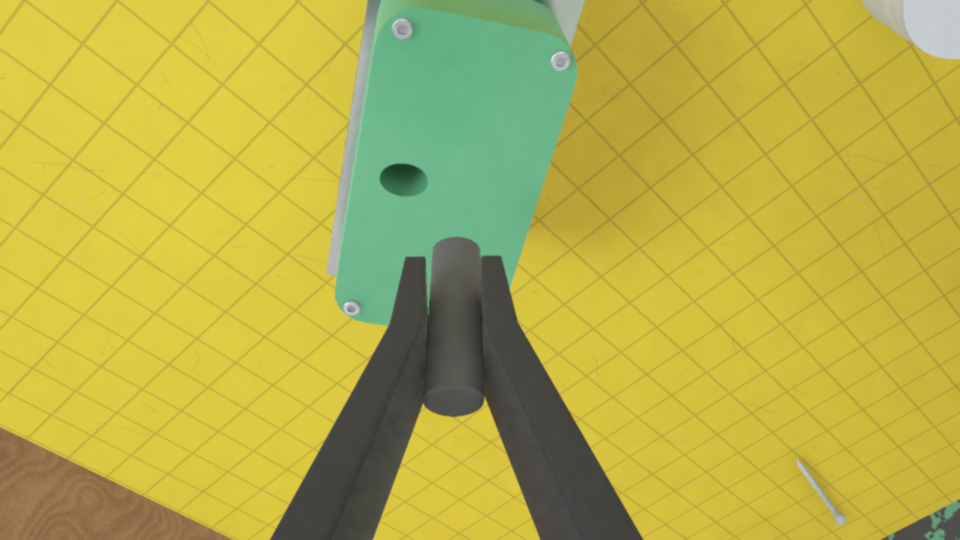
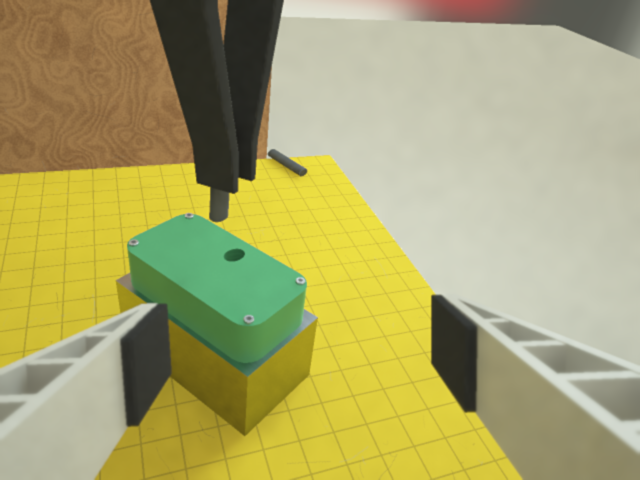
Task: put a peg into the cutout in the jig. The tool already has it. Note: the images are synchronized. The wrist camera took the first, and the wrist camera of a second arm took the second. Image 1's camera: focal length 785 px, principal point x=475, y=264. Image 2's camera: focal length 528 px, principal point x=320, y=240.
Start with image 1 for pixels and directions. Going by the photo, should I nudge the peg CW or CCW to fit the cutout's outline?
Nudge it 13° CW.
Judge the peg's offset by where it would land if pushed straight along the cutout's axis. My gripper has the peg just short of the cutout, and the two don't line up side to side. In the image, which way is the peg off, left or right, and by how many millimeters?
Right, 12.0 mm
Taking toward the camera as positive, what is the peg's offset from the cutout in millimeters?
-2.0 mm
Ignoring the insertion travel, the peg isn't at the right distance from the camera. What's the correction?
Bring it closer to the camera.
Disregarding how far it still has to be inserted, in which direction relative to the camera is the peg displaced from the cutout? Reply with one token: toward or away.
away
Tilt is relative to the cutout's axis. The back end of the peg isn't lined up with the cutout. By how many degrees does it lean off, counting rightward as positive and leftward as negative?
-4°
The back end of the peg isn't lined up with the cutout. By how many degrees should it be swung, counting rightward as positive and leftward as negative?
+4°
